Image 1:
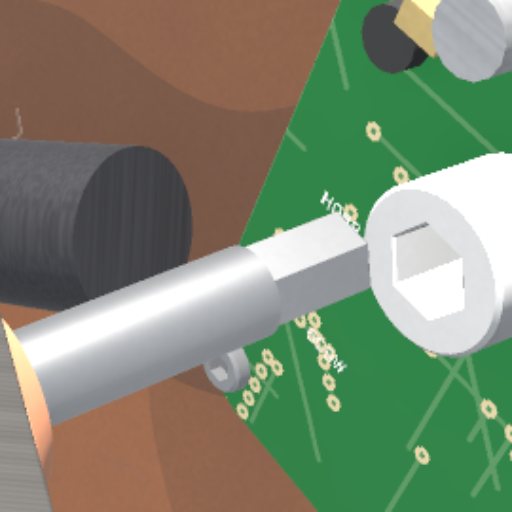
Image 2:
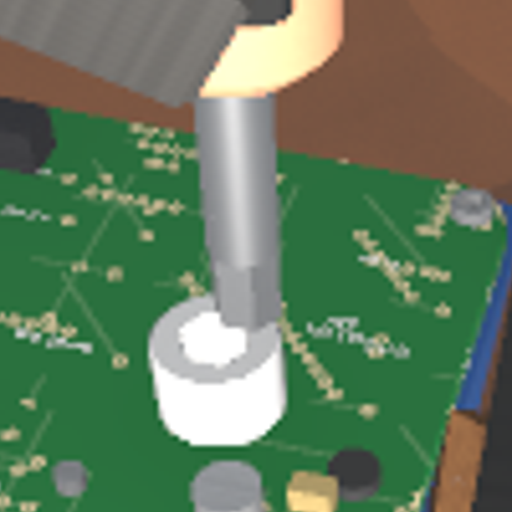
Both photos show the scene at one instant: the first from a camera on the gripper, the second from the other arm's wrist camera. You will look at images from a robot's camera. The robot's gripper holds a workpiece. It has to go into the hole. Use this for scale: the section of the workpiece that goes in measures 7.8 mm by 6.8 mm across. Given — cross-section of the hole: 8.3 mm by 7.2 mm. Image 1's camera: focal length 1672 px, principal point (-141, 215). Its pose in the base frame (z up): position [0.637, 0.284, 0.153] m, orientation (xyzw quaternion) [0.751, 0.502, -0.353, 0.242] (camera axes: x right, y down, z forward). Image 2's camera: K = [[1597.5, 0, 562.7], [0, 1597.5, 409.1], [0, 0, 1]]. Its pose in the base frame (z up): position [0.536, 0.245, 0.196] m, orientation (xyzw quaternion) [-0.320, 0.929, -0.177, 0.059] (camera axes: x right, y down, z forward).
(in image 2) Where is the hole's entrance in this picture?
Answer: (215, 338)
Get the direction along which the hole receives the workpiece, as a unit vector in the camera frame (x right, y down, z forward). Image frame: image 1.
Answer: [0.87, -0.26, 0.42]
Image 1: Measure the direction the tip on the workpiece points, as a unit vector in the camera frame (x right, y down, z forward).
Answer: [0.88, -0.30, 0.37]
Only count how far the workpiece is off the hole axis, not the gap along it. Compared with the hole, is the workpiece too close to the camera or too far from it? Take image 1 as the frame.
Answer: Too far
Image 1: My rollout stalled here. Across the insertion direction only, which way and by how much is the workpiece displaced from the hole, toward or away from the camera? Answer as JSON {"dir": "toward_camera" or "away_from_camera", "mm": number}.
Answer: {"dir": "away_from_camera", "mm": 2.2}
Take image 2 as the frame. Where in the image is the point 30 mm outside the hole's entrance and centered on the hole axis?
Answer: (188, 132)
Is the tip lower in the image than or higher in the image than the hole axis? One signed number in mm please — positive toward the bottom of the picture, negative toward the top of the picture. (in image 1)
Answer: -3.8
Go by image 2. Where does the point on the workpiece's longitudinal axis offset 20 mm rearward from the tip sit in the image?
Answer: (238, 169)
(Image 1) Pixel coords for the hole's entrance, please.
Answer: (426, 271)
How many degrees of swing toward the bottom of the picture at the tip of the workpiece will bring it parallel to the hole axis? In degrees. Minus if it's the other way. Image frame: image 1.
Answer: +1
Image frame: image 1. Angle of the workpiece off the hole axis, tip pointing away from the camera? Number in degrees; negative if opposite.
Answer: -3
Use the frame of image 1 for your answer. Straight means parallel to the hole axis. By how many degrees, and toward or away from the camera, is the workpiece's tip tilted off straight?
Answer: 3 degrees, toward the camera.
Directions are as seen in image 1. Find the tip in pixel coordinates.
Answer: (344, 253)
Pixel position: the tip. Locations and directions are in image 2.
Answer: (248, 312)
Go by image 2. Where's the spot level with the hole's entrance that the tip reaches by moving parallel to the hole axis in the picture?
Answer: (251, 345)
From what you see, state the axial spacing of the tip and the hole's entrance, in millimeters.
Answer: 5.4
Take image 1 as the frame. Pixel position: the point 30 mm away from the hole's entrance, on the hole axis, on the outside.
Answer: (137, 381)
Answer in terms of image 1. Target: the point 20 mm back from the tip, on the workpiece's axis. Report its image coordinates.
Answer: (148, 331)
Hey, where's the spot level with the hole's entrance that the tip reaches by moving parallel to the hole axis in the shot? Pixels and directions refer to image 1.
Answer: (392, 235)
